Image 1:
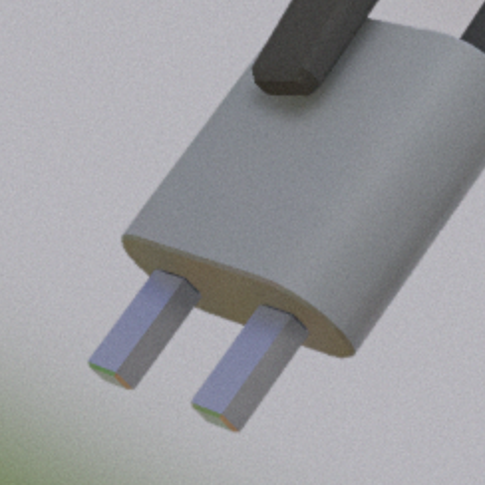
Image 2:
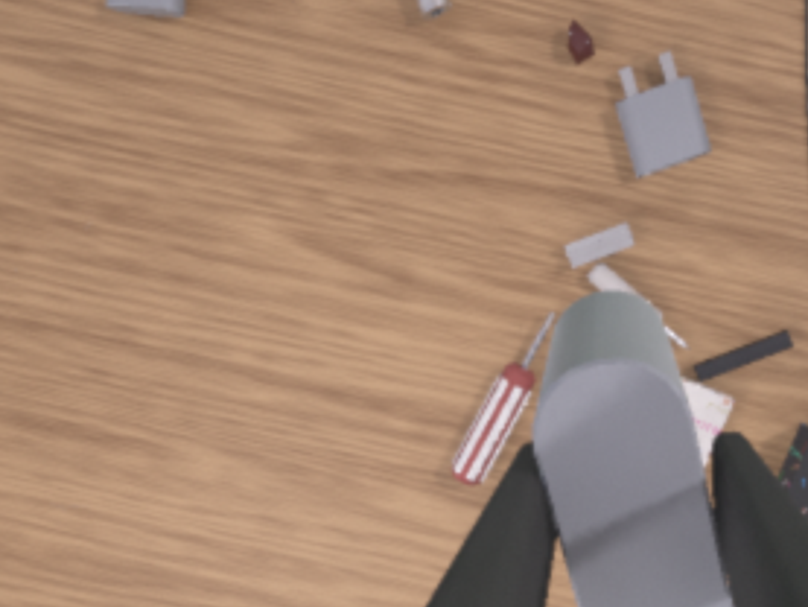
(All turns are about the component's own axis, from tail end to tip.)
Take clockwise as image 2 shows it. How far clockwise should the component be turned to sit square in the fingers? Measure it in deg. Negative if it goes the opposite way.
10
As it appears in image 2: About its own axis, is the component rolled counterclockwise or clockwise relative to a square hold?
counterclockwise
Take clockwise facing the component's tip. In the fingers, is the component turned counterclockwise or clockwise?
clockwise
